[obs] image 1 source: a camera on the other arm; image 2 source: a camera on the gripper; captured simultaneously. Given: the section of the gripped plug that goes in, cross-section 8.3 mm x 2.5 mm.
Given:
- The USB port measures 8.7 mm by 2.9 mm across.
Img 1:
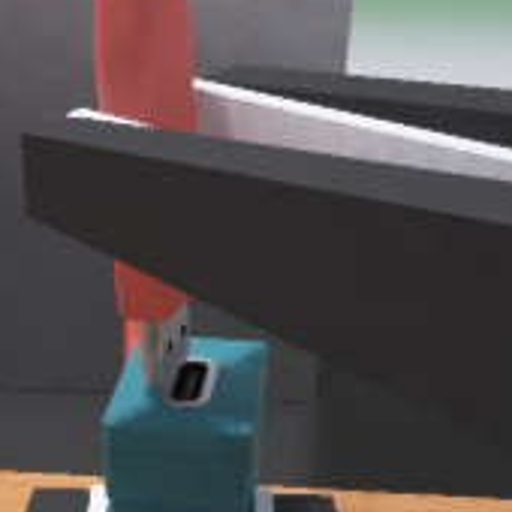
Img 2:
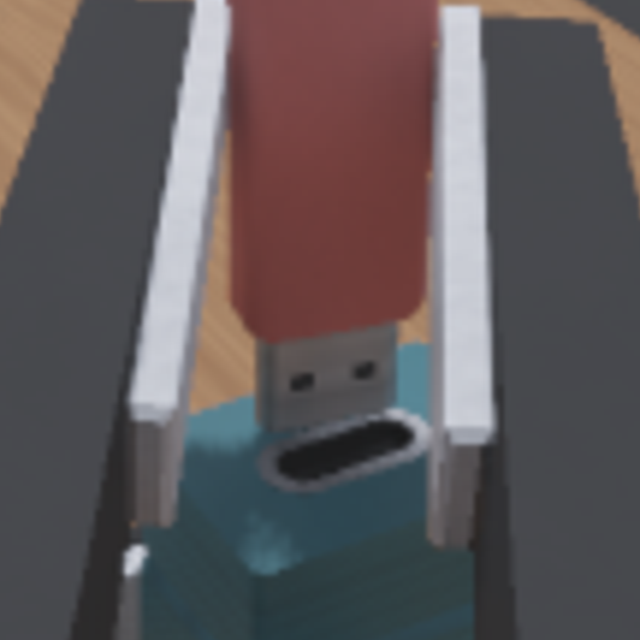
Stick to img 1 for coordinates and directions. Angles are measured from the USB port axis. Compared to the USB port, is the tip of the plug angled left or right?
Right.
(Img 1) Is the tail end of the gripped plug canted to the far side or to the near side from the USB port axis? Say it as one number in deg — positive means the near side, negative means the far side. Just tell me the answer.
-1
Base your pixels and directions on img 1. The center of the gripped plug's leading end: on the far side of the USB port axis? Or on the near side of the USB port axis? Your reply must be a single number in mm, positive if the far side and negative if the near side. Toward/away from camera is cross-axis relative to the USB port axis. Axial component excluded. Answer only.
0.3
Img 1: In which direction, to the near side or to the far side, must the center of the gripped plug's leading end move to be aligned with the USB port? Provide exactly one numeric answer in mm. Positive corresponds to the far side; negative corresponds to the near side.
-0.3
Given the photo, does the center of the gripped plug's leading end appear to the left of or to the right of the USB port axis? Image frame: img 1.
Left
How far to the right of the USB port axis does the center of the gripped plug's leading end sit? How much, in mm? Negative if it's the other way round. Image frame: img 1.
-2.3
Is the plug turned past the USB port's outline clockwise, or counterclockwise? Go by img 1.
clockwise
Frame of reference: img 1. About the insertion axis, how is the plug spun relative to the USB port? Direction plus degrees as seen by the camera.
CW 12°
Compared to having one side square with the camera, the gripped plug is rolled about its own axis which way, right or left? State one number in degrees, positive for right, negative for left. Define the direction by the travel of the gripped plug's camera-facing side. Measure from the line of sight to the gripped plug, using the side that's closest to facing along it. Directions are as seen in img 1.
-23
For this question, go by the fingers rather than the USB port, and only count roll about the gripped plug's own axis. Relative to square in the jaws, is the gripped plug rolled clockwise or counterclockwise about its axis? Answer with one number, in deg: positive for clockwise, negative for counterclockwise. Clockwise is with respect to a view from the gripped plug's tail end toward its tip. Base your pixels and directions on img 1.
-21
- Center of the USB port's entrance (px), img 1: (189, 381)
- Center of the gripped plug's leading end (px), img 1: (166, 370)
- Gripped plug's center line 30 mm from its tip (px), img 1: (142, 22)
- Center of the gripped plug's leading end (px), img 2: (325, 413)
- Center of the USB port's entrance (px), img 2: (345, 450)
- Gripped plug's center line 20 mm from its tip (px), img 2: (330, 96)
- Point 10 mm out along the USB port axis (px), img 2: (356, 306)
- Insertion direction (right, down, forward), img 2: [0.00, 0.80, 0.60]
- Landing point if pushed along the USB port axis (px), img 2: (324, 427)
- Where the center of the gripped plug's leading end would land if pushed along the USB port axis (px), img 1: (166, 379)
